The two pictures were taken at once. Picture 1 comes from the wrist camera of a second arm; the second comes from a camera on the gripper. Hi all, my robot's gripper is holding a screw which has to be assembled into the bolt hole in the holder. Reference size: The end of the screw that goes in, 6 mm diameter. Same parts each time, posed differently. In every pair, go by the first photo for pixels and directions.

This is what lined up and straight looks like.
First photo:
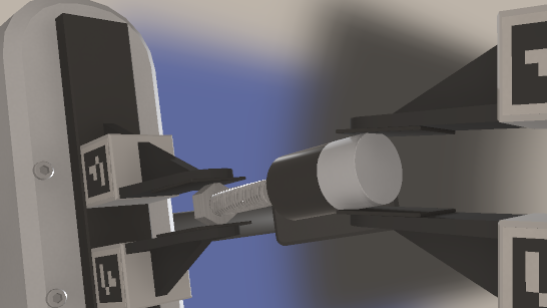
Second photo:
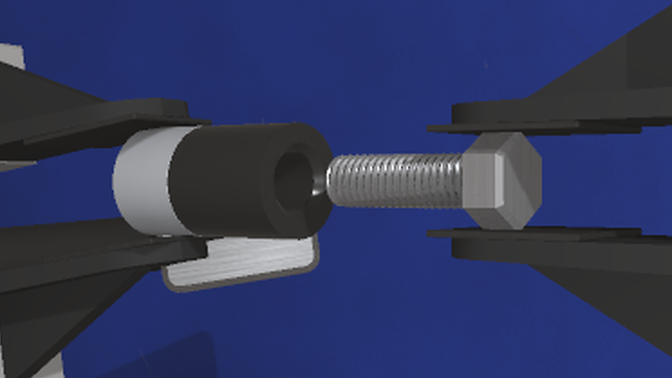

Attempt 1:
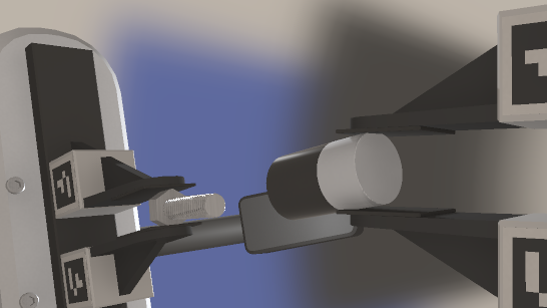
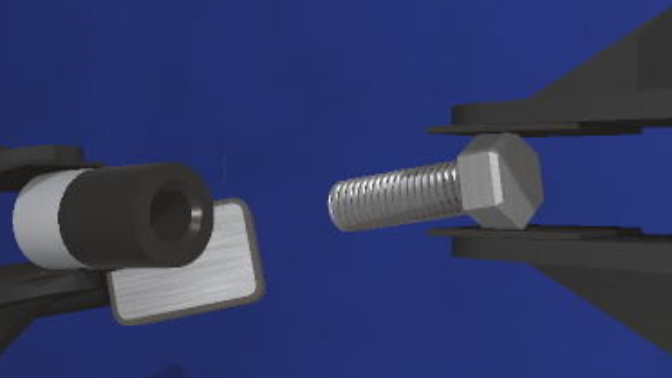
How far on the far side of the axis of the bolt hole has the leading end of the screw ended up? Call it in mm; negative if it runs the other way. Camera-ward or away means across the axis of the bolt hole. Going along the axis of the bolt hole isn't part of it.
1.5

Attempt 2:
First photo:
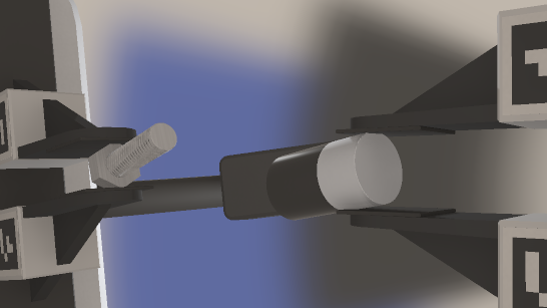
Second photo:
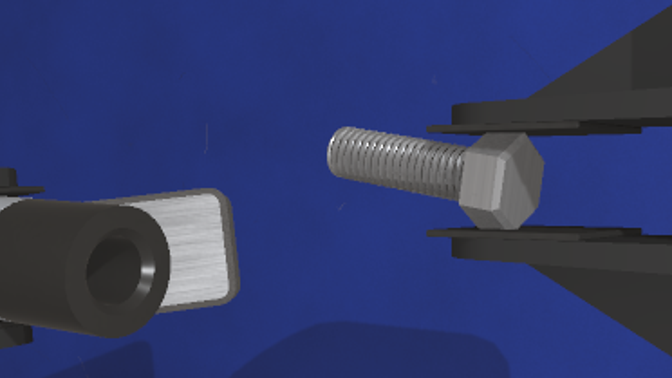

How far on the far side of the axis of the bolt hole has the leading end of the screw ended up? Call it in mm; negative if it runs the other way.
-17.7

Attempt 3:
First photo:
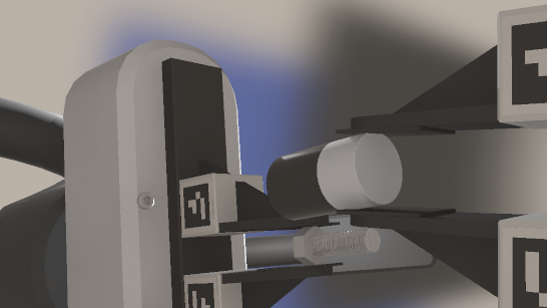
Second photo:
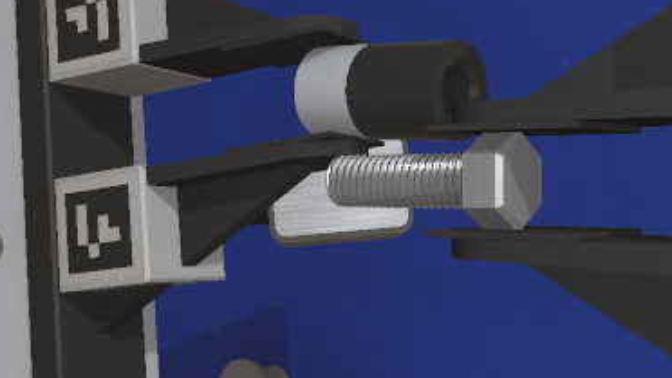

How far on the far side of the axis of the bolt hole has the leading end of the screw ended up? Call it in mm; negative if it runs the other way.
26.1

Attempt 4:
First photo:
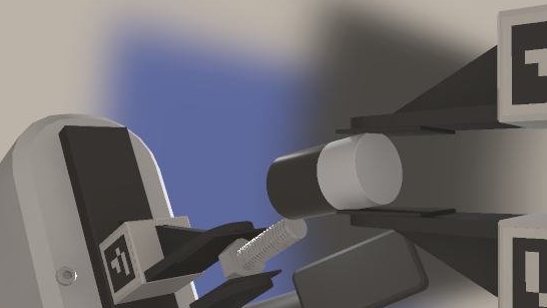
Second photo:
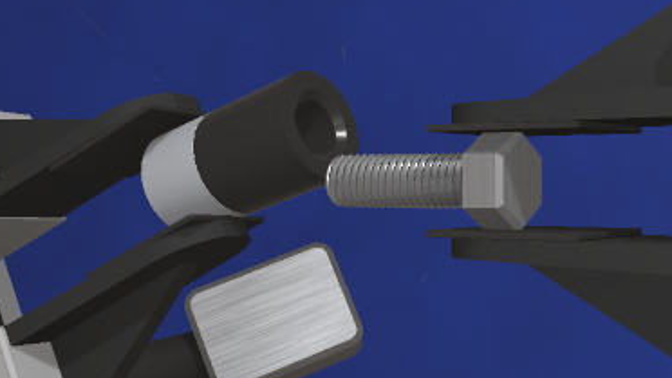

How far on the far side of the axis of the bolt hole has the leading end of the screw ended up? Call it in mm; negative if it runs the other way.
2.5
